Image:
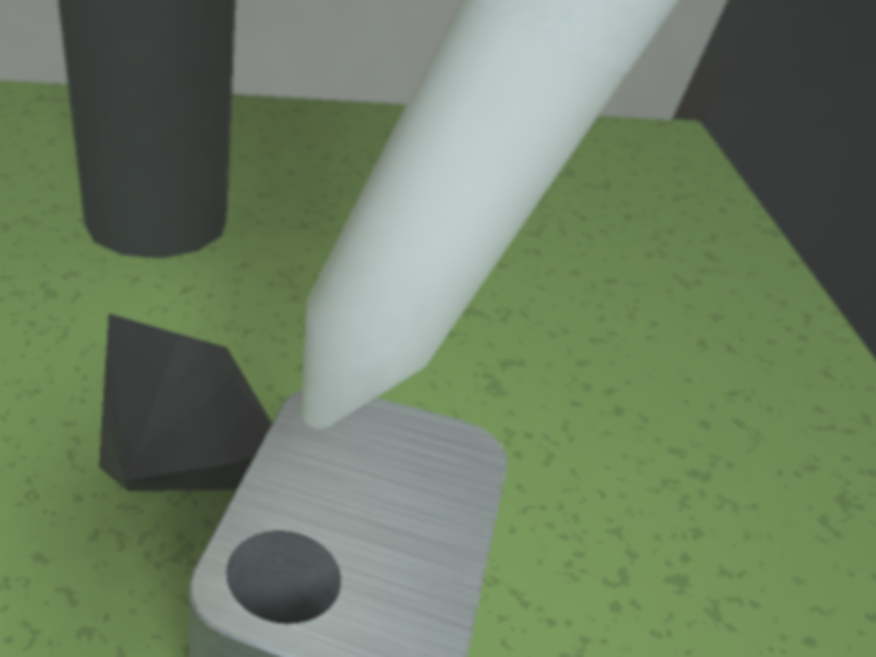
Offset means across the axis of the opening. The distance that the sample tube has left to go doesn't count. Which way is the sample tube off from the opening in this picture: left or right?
right

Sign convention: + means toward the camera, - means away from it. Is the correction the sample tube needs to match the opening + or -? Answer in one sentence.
The correction is +.

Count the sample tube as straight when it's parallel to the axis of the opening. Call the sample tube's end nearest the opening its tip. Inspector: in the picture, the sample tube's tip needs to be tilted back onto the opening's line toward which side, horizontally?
Right

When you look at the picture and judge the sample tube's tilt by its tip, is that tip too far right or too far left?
The tip is too far left.

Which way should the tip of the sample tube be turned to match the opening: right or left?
Right

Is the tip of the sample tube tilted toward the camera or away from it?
toward

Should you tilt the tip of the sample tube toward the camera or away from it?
away
